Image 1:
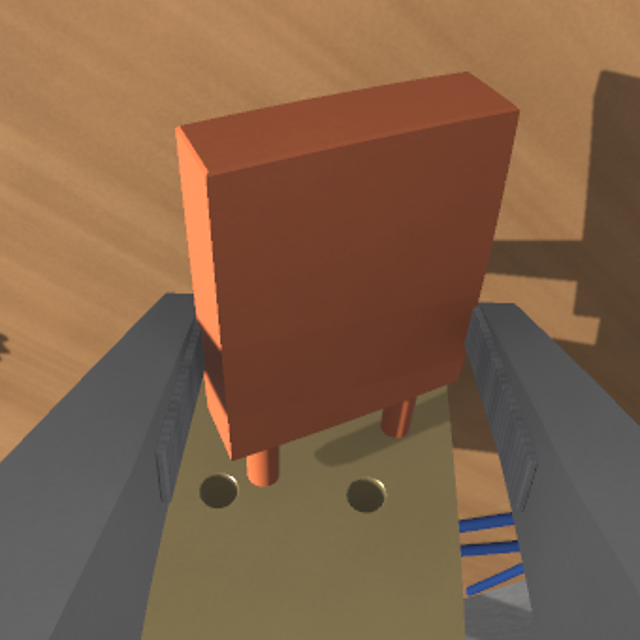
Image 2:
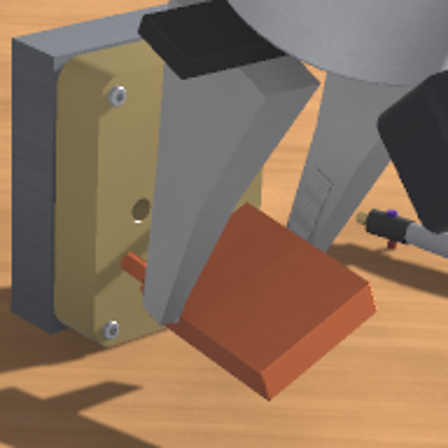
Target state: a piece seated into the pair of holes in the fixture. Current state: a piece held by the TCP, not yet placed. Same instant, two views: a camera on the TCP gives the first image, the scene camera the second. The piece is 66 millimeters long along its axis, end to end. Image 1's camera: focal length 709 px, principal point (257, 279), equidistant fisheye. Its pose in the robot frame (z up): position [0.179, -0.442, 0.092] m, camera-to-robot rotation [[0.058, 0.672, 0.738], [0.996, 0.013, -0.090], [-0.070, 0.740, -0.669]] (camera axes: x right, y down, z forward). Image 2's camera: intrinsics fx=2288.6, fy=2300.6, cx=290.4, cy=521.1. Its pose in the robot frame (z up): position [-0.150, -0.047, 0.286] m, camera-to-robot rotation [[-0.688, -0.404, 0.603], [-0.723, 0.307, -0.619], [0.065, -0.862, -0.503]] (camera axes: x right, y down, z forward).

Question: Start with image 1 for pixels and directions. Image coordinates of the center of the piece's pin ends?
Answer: (331, 451)

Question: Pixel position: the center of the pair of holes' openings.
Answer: (292, 493)

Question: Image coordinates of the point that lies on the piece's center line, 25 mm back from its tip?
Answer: (339, 357)

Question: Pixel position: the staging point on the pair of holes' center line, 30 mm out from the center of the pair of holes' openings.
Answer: (288, 402)

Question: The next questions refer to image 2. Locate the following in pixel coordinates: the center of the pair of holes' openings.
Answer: (176, 199)

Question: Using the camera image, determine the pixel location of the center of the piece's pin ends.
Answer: (161, 233)

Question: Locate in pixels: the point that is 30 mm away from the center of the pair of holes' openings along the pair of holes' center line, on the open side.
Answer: (249, 235)

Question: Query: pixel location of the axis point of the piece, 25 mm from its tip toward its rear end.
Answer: (219, 273)

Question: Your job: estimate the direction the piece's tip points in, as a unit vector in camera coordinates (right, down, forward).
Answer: [-0.66, -0.50, 0.56]

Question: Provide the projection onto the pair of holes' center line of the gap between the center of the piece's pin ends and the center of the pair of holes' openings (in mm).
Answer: 1.7

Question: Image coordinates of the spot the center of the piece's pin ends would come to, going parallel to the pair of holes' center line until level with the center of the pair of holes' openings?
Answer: (157, 231)

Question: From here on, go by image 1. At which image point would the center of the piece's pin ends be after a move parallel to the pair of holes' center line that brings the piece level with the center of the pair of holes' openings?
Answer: (331, 455)

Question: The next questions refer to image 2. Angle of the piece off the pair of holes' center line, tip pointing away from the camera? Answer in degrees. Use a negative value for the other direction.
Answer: -2.2

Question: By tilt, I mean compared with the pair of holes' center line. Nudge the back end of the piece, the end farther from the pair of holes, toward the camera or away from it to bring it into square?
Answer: Toward the camera

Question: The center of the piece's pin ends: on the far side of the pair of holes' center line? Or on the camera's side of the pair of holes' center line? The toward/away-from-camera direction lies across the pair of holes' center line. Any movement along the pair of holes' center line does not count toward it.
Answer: camera's side

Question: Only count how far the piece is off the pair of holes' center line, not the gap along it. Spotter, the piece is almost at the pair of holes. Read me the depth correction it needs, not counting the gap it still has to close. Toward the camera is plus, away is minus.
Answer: -1.5 mm

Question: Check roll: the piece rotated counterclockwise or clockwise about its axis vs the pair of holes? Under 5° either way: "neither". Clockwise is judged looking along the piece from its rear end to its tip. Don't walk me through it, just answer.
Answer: counterclockwise

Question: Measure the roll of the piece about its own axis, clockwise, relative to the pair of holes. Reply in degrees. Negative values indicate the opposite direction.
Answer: -25.7

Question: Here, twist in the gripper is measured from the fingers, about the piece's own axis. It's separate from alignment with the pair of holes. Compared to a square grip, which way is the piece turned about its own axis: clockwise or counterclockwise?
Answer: counterclockwise

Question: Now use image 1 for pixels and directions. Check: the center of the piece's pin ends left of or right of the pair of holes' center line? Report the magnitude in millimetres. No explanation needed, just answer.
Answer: 6.7 mm right

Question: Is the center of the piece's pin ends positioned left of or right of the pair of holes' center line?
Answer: right
